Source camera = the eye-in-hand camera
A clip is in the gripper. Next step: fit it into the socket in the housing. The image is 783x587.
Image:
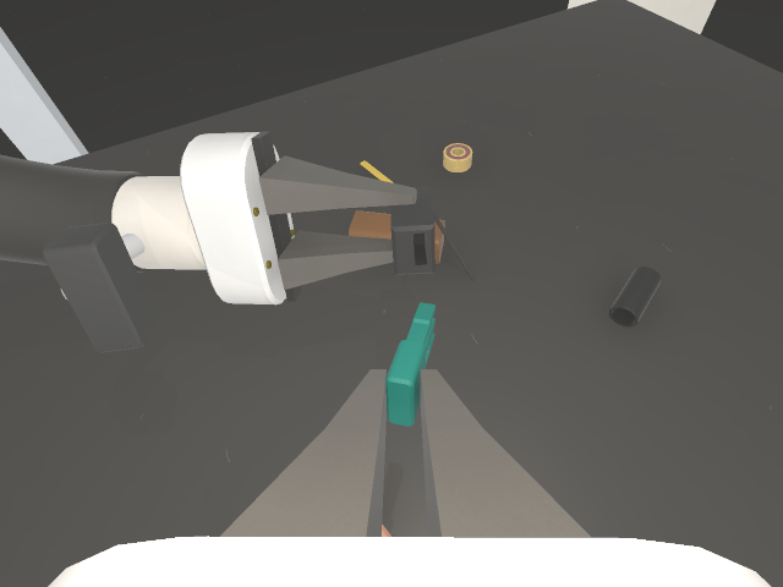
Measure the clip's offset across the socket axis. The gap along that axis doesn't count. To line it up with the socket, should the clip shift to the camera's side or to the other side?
the other side
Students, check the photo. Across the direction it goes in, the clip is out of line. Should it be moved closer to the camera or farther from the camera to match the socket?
Farther
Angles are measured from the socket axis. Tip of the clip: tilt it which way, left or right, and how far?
15.4° to the left
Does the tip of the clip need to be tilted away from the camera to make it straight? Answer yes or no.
yes
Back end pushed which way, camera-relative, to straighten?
Toward the camera.
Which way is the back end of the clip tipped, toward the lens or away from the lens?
Away from the lens
